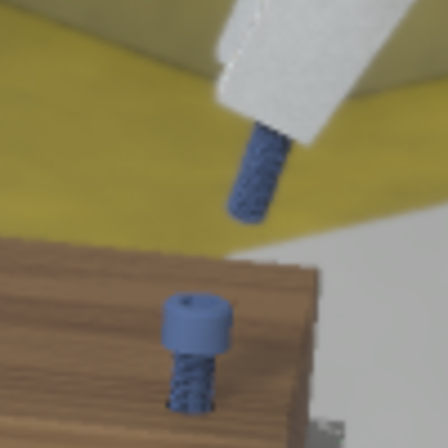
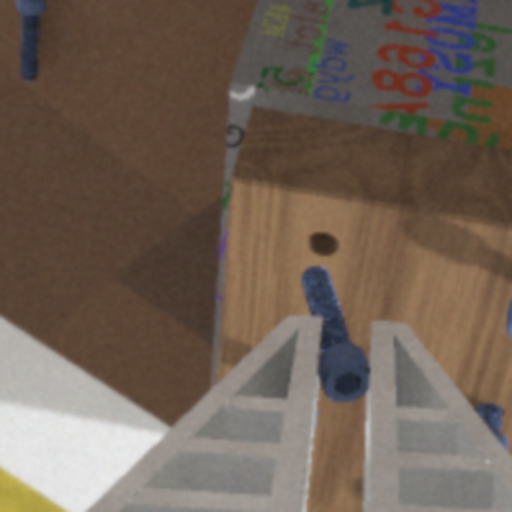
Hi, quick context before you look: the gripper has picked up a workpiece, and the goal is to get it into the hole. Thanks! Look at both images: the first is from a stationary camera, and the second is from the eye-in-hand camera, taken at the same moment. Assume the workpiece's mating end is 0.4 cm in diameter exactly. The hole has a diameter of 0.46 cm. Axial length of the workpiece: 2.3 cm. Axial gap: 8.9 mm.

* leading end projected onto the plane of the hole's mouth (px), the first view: [238, 303]
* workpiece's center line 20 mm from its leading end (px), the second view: [342, 366]
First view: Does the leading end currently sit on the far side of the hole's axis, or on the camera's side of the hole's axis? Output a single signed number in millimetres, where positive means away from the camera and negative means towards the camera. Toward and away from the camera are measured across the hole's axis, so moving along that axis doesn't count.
0.0
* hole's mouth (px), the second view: [323, 244]
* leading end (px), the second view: [315, 277]
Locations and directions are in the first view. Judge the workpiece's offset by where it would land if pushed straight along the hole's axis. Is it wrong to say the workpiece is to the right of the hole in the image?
No
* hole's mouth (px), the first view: [215, 301]
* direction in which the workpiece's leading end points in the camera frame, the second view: [-0.20, -0.51, 0.84]
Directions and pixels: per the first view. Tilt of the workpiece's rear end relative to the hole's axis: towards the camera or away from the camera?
towards
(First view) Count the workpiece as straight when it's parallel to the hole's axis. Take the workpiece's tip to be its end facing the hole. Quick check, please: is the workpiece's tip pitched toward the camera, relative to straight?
No
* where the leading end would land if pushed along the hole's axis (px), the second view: [324, 232]
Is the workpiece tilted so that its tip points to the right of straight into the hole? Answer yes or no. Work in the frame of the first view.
no
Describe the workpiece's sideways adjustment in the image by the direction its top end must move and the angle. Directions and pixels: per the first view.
Left, 12.0°
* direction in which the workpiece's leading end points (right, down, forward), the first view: [-0.25, 0.78, 0.57]
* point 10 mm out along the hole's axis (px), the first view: [223, 200]
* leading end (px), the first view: [245, 213]
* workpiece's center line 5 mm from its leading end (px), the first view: [260, 170]
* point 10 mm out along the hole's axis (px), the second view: [313, 294]
